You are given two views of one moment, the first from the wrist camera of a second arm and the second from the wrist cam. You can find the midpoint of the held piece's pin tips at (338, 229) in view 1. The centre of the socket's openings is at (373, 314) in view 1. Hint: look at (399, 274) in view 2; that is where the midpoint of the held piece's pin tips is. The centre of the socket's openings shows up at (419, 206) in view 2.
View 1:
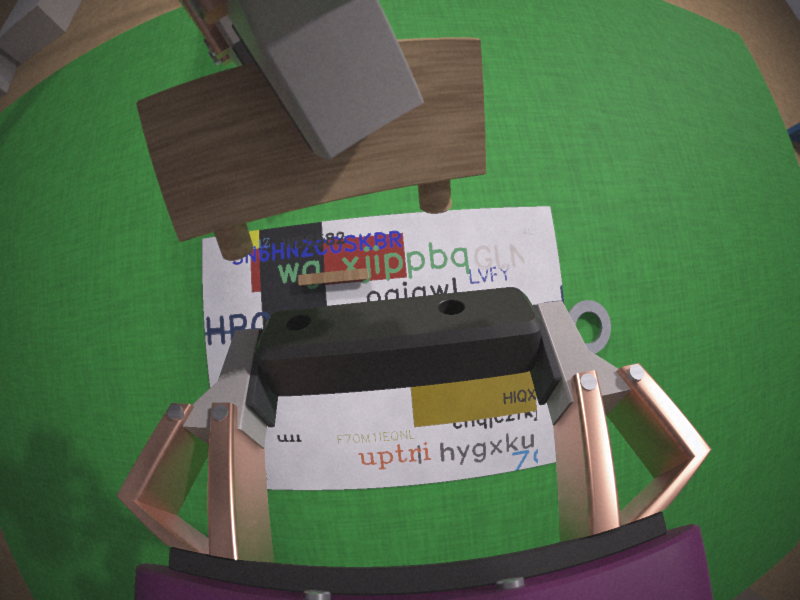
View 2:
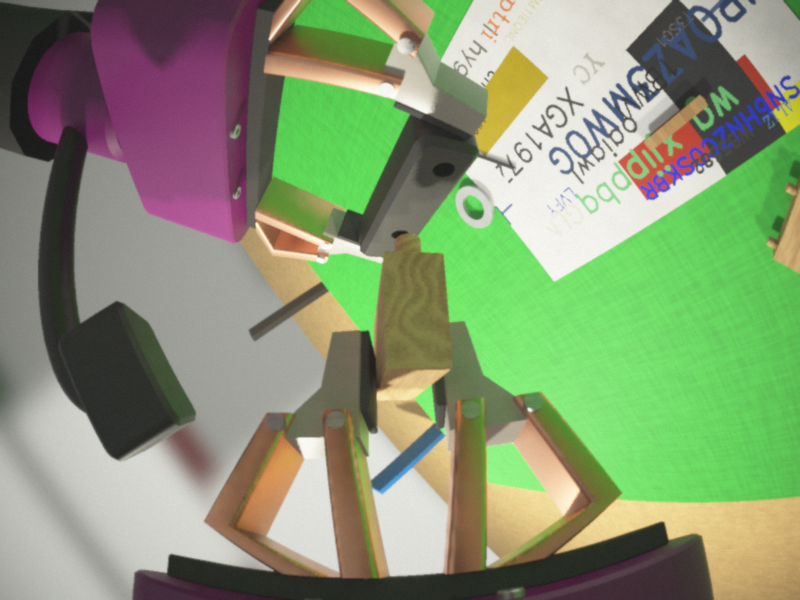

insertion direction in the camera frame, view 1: [0.09, 0.84, 0.54]
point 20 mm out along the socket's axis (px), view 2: (425, 255)
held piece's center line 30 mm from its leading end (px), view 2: (402, 372)
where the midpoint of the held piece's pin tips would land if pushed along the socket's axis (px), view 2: (392, 196)
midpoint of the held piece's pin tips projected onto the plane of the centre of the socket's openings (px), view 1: (359, 342)

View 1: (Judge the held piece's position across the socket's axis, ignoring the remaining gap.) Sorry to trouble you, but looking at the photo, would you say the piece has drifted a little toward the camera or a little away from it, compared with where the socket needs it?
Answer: toward

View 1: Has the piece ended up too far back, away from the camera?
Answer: No

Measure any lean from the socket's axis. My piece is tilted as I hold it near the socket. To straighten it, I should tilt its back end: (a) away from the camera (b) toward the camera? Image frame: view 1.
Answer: a

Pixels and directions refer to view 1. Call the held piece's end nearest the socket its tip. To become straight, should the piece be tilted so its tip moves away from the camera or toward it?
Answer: It should be tilted so its tip moves toward the camera.

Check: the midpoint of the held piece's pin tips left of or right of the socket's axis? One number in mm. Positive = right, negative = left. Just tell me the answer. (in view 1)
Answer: -4.6

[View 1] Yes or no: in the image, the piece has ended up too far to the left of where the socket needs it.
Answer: Yes

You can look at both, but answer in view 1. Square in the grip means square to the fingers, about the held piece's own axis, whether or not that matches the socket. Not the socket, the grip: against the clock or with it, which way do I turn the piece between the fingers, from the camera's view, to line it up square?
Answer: against

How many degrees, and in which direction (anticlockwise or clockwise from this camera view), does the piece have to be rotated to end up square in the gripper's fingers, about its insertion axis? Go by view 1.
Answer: 9°, anticlockwise

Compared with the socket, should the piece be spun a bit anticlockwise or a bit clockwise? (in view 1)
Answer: clockwise

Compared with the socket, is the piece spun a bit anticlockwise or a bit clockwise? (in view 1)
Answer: anticlockwise

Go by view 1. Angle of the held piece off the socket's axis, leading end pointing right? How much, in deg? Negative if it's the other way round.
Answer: 1

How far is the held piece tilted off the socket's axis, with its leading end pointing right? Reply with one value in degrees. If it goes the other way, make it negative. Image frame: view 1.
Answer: 1
